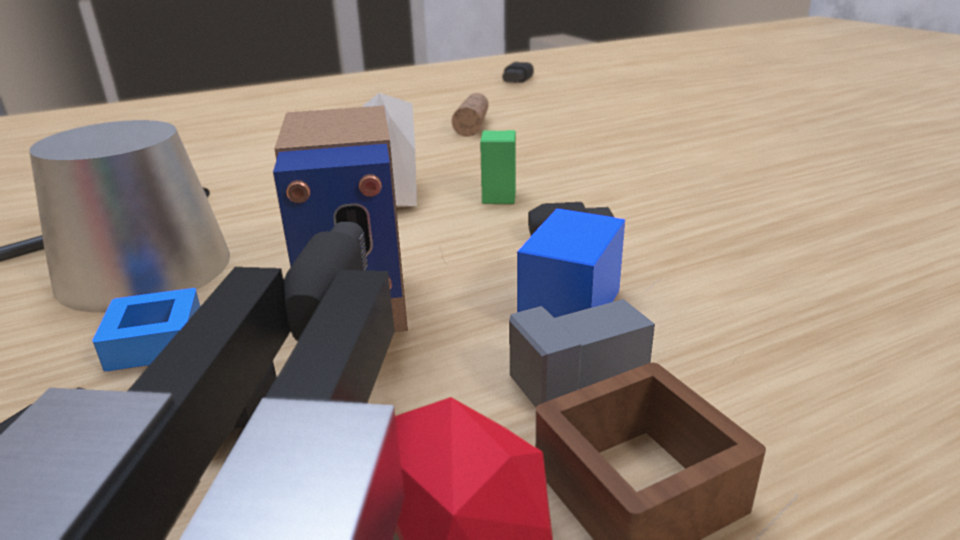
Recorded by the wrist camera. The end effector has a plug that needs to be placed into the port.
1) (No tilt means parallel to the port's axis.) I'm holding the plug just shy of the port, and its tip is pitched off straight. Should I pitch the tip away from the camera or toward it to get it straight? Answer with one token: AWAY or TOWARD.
AWAY
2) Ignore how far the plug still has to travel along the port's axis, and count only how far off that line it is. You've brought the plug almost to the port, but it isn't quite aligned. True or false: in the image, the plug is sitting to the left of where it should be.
True
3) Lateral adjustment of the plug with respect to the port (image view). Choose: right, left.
Right
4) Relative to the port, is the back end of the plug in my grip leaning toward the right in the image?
No
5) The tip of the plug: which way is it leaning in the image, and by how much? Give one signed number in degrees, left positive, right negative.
-16°
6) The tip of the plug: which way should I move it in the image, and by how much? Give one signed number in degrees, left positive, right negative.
16°
